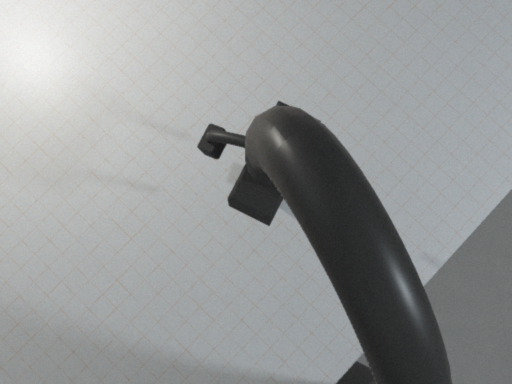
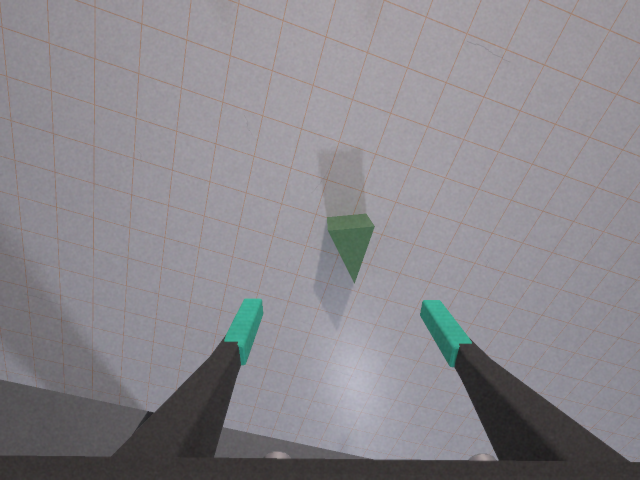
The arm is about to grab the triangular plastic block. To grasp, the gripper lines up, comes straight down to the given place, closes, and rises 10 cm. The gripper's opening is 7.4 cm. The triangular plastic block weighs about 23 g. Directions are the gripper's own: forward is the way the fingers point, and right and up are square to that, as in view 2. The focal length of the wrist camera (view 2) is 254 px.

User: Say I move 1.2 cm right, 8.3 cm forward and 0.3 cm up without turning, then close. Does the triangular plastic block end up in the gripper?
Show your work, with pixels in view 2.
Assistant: Open fingertips: (301, 239) and (397, 240)
Their height above the table: 1.8 cm
Way in: clear.
The fingers overlap it by 1.8 cm from their tips.
Width at the pads: 2.3 cm
Once gripped, the pads press on it about 20° from head-on.
Weight: about 23 g
Center of mass: (349, 239), 0.1 cm horizontally from the middle of where it's gripped
The pads can hold that.
Answer: Yes.

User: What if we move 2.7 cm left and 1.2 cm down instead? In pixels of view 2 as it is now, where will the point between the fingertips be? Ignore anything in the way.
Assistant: (286, 328)

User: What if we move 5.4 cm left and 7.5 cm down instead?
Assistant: (242, 417)
